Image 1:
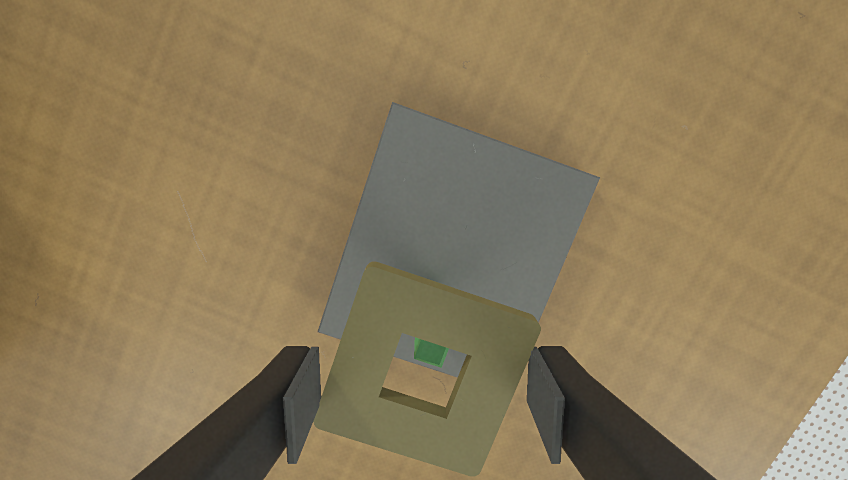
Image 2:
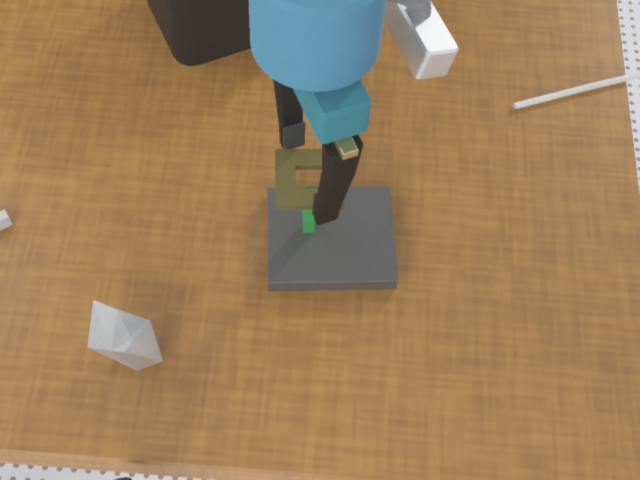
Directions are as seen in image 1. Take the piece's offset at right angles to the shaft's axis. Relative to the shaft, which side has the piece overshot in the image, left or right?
Left
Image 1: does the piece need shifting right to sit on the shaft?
yes
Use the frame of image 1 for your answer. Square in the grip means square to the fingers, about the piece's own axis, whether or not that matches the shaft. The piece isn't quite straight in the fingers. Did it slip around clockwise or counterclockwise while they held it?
It slipped around clockwise, 19 degrees.
